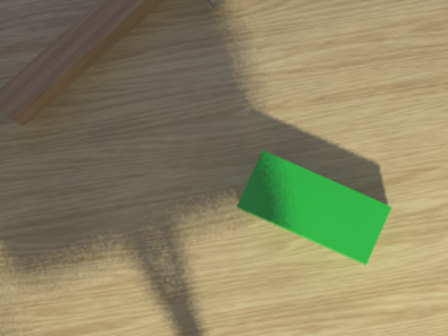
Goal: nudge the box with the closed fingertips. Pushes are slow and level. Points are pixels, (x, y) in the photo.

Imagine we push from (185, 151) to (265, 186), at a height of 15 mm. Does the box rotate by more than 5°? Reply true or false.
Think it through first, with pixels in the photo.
In the photo, it goes mostly right.
The center of mass is at (314, 208).
The push's line passes through the center of mass.
Pushing right, through the center of mass, slides it with almost no turn.
Answer: false
